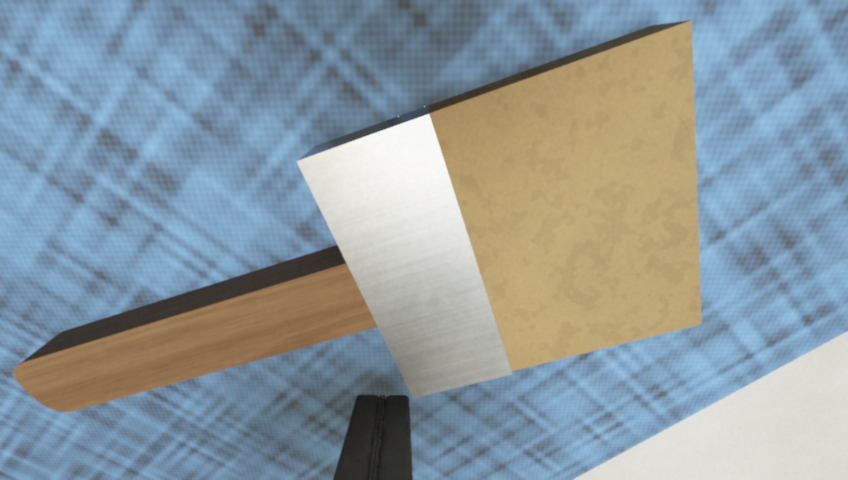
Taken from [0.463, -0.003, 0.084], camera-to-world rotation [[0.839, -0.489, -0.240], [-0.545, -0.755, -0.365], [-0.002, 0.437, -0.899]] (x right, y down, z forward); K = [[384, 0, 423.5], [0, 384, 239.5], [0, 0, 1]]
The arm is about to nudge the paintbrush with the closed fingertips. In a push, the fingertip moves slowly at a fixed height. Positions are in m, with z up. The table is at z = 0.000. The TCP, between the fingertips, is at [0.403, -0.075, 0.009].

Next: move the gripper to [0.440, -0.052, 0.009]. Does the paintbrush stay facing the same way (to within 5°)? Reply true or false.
false

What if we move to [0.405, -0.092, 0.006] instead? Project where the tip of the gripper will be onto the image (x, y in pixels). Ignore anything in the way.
[424, 445]
